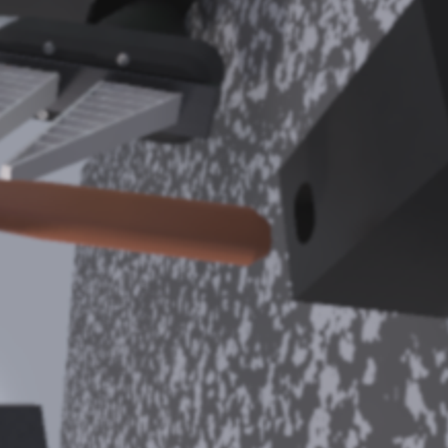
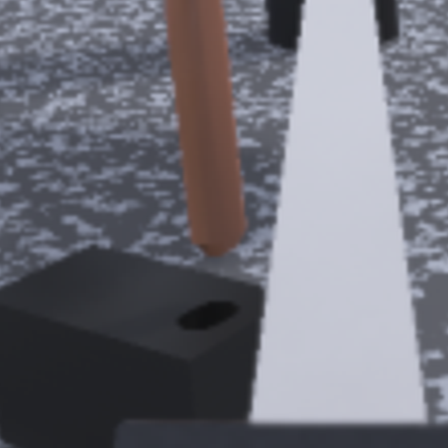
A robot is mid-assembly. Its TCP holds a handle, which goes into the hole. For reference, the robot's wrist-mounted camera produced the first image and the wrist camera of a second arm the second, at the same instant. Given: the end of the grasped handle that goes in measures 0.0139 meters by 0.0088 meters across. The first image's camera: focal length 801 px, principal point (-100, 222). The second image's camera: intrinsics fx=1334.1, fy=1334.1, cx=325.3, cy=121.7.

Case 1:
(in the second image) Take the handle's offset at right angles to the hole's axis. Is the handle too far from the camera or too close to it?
Too far from the camera, by 10 mm.
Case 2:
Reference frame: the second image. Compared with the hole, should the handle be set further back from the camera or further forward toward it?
Further forward
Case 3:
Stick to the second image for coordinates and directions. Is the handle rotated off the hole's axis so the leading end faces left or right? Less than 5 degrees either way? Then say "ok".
ok
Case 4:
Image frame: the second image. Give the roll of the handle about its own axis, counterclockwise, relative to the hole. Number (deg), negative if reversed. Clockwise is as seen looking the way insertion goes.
-1
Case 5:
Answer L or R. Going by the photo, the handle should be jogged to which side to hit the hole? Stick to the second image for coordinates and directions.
L
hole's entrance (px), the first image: (304, 213)
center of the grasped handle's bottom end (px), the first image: (266, 238)
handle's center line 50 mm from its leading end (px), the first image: (42, 210)
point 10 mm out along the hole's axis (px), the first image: (260, 208)
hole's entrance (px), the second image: (208, 315)
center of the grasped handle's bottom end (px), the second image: (220, 249)
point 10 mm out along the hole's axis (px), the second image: (204, 272)
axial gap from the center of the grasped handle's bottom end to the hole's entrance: 11 mm
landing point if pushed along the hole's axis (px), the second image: (224, 295)
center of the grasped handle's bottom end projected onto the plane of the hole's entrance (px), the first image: (315, 243)
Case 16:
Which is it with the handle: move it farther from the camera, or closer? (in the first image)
Move it farther from the camera, 8 mm.
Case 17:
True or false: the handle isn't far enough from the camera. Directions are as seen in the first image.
True
